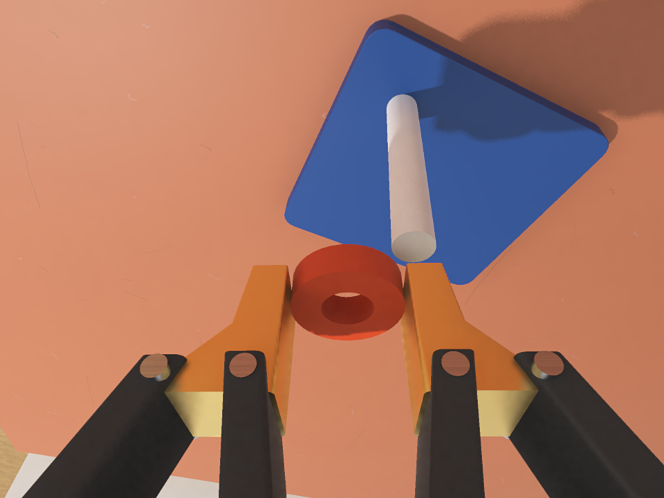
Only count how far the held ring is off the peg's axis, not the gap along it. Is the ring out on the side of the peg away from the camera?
Yes
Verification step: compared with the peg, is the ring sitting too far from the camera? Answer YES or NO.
YES
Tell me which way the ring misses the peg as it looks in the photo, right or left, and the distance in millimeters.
Left, 15.1 millimeters
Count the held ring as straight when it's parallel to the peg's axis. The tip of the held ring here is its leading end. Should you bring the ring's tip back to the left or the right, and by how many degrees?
The right, 3°
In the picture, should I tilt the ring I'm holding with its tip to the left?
No
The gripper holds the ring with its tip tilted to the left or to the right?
The tip is tilted to the left.
